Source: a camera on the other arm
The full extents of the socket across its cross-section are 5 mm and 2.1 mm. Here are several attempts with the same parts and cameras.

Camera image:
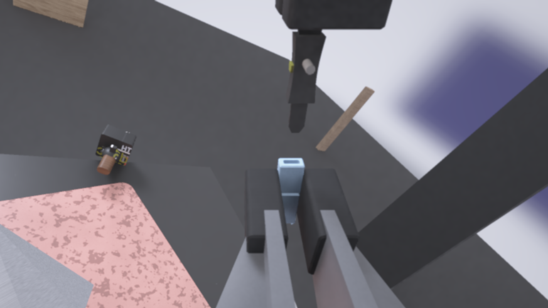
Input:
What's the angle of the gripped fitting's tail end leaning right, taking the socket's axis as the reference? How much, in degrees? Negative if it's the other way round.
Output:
0.0
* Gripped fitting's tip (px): [295, 132]
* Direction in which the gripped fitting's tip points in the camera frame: [0.00, 0.78, 0.63]

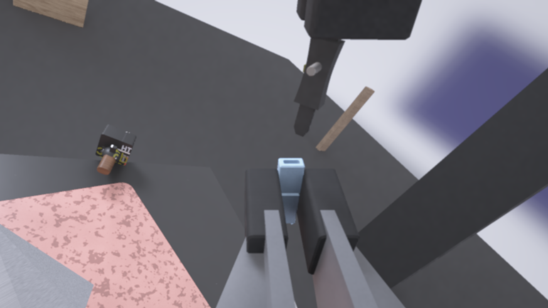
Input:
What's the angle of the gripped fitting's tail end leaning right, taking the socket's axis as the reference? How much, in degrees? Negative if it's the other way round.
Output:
7.1
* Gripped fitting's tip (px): [299, 134]
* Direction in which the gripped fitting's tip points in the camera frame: [-0.13, 0.77, 0.63]

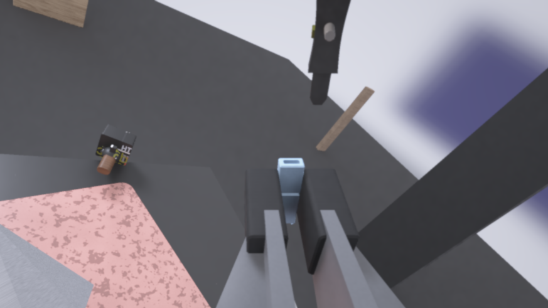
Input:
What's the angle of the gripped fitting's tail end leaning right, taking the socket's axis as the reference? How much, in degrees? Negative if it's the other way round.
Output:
-1.9
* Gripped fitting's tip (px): [317, 104]
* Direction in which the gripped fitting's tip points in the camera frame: [0.06, 0.71, 0.70]

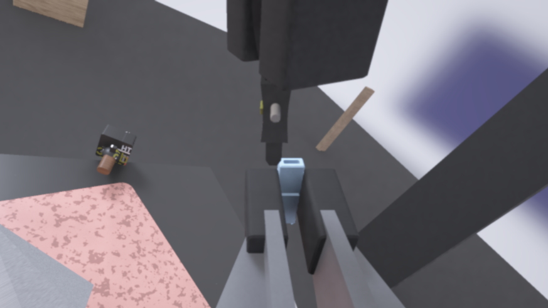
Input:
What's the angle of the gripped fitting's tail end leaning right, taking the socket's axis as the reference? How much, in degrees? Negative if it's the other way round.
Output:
-2.1
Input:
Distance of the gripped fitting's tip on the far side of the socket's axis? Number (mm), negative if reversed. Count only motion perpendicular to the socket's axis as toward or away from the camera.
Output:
-7.3
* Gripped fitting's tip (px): [273, 164]
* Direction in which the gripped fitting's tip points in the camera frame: [0.06, 0.71, 0.70]

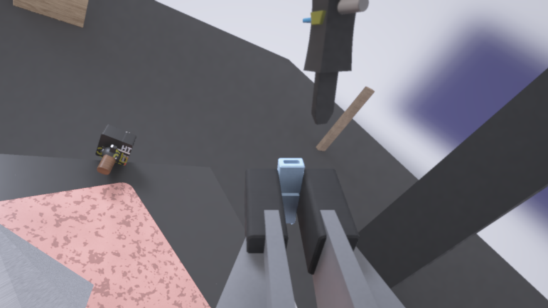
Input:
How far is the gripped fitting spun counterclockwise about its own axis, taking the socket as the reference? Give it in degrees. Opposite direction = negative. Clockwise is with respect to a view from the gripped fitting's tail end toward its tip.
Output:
22.8
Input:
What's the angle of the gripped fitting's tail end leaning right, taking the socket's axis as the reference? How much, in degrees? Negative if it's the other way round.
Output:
-3.9
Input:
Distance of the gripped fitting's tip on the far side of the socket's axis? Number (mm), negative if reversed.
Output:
-21.2
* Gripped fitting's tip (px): [321, 123]
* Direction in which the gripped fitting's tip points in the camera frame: [0.01, 0.91, 0.42]

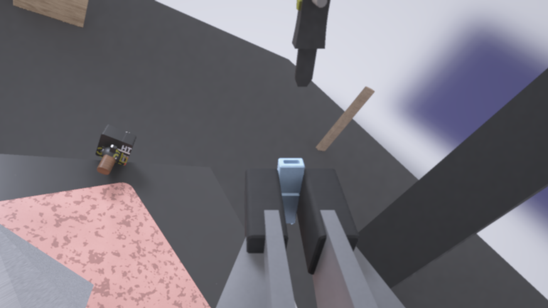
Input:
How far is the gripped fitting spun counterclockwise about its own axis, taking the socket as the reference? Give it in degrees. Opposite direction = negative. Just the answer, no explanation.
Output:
0.0
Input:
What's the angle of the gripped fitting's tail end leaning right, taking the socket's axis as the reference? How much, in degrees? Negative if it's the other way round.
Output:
0.0
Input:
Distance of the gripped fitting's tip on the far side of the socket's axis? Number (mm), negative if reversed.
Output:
0.0
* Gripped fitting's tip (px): [302, 86]
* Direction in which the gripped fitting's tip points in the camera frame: [0.00, 0.78, 0.63]

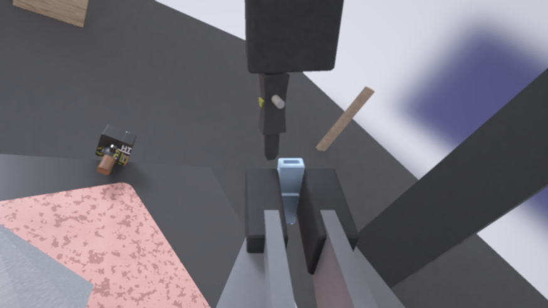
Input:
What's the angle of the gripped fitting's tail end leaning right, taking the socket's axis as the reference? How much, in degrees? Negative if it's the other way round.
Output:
-2.9
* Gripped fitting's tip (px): [271, 159]
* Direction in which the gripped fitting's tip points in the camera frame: [0.04, 0.83, 0.56]

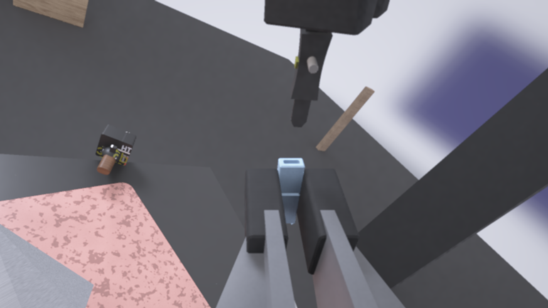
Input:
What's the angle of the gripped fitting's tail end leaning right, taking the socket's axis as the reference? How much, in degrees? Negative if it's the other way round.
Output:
2.6
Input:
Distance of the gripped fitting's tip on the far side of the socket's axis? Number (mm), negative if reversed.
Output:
2.1
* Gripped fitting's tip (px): [297, 126]
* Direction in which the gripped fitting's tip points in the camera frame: [-0.03, 0.72, 0.69]
